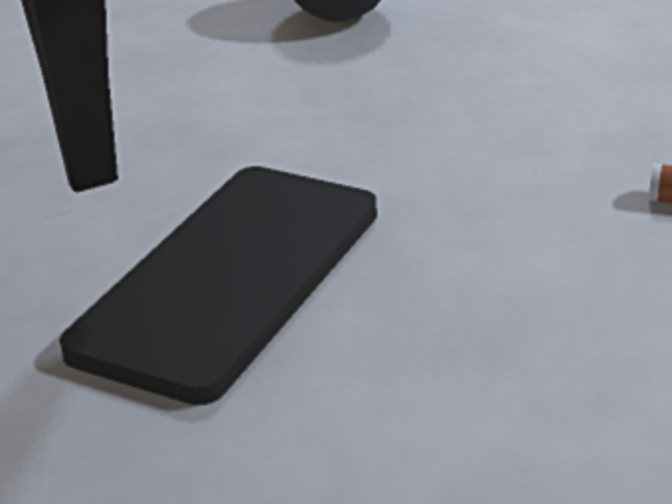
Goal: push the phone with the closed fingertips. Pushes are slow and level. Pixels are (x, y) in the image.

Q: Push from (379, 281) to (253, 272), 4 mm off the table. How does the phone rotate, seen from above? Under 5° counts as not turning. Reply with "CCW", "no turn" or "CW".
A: no turn
